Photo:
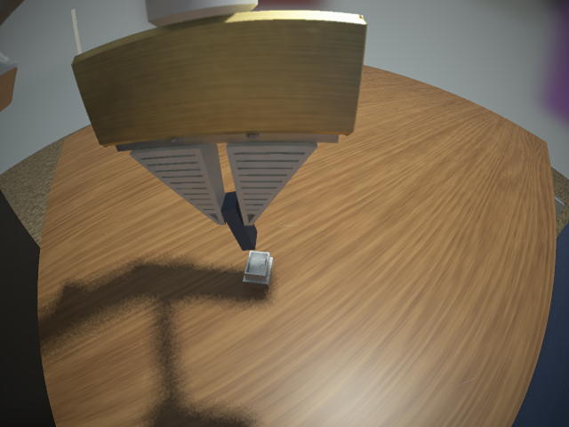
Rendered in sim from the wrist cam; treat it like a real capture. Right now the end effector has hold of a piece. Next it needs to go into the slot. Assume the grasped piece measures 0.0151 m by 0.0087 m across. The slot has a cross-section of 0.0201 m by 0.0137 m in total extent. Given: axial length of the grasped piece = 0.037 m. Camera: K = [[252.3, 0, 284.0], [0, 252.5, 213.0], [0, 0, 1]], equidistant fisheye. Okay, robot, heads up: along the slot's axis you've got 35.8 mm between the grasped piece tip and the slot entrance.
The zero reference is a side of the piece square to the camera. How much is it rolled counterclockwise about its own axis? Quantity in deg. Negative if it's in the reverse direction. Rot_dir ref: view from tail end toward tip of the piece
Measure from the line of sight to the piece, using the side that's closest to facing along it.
-27
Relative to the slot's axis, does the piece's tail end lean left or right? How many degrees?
left, 12 degrees
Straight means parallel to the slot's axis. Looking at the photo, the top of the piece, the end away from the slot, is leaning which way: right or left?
left
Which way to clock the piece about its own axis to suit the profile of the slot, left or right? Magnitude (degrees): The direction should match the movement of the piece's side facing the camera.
left, 5 degrees
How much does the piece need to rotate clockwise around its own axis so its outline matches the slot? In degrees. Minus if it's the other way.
5
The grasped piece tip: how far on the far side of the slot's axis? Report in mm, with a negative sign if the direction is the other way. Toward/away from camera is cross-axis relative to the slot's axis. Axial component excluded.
-8.4
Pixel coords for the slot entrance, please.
(257, 262)
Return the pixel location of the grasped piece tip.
(250, 241)
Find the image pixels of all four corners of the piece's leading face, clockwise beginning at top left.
(245, 232), (257, 231), (255, 249), (242, 250)
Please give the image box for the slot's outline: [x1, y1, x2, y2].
[246, 252, 267, 274]
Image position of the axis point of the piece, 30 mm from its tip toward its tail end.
(234, 209)
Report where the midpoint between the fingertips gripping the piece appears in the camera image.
(236, 218)
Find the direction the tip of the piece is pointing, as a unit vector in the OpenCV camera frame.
[0.21, 0.68, 0.70]
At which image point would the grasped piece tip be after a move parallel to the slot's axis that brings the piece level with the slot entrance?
(255, 271)
